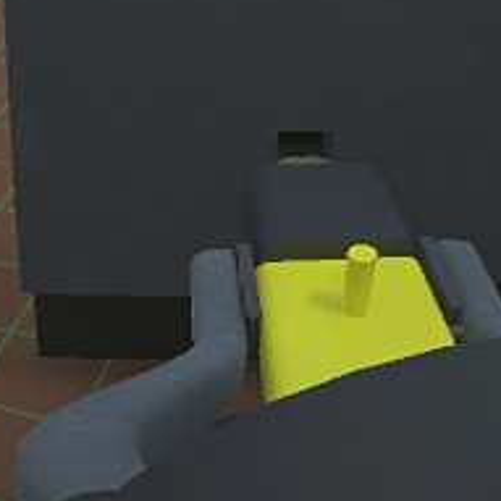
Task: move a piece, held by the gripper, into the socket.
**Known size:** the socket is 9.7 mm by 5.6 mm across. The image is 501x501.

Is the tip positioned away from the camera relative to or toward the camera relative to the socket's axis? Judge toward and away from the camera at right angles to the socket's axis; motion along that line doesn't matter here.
toward

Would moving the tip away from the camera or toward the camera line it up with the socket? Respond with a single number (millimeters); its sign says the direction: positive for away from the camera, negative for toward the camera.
7

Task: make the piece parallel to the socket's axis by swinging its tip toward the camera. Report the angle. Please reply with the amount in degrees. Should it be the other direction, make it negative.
0

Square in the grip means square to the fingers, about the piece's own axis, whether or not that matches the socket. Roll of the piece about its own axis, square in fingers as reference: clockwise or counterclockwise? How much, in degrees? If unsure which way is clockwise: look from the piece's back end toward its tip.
0°

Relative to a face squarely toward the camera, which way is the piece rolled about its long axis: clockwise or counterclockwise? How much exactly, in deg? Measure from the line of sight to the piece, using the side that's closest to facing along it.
19° clockwise

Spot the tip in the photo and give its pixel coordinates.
x=301, y=164

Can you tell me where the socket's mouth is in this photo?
x=304, y=146

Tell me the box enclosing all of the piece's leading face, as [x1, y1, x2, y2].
[284, 156, 317, 171]

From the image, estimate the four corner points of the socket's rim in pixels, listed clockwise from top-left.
x=278, y=132, x=332, y=132, x=329, y=160, x=276, y=160

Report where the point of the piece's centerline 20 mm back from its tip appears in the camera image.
x=322, y=234

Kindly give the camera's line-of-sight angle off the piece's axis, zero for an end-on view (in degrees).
31

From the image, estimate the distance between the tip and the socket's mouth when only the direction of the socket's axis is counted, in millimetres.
17

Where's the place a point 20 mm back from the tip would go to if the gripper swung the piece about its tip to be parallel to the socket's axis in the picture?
x=322, y=234

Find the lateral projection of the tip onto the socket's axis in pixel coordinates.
x=320, y=195

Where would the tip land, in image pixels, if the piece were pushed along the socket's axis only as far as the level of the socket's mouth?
x=286, y=117
